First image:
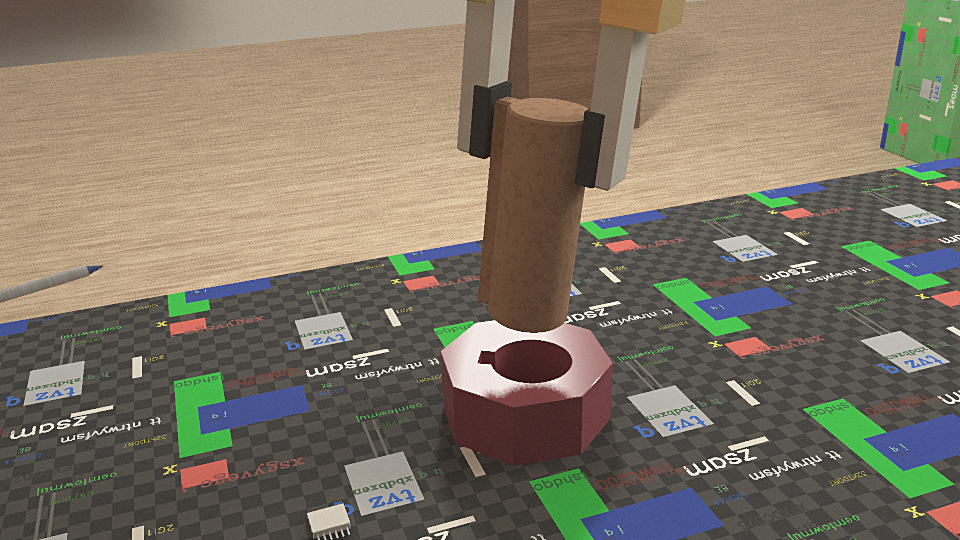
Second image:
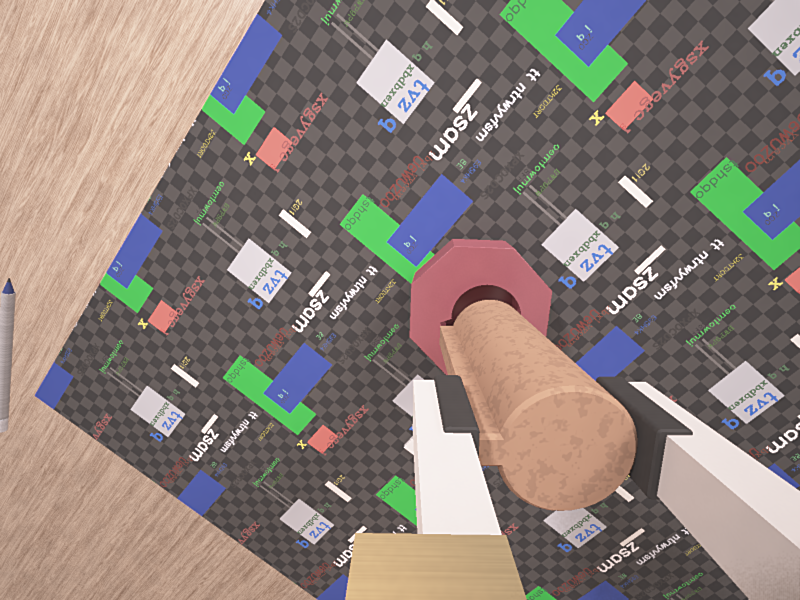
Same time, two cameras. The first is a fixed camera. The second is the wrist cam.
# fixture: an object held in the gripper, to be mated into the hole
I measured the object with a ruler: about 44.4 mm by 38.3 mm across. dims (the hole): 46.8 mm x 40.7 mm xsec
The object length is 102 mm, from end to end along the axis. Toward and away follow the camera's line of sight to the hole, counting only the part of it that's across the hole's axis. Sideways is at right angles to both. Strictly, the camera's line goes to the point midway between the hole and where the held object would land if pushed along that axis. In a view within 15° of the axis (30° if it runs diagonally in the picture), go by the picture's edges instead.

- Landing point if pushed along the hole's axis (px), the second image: (482, 318)

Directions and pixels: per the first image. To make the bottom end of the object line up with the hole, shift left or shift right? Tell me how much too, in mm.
Right, 2 mm
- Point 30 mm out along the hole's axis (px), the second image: (492, 336)
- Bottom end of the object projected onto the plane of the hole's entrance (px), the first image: (527, 359)
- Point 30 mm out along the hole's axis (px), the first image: (531, 307)
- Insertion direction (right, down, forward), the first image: [0.03, 0.90, 0.44]
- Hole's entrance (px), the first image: (531, 360)

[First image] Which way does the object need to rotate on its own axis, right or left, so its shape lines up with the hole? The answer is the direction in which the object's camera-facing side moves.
Right
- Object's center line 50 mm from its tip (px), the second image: (514, 373)

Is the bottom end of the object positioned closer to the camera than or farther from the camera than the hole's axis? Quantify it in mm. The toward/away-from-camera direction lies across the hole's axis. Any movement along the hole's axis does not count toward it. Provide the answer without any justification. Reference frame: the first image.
Farther, 1 mm
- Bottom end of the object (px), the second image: (487, 334)

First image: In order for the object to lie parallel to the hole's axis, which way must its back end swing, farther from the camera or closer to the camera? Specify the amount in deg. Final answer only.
0 degrees
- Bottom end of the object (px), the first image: (527, 313)
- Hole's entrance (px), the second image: (485, 318)
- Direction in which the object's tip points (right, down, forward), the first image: [-0.08, 0.89, 0.44]

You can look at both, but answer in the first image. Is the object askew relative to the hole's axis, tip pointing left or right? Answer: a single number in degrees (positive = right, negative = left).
-6

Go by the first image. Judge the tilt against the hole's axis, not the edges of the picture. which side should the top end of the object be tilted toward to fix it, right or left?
left
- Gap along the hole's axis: 26 mm
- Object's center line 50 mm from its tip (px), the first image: (538, 219)

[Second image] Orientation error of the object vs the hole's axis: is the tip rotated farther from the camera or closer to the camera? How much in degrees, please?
Farther, 1 degree
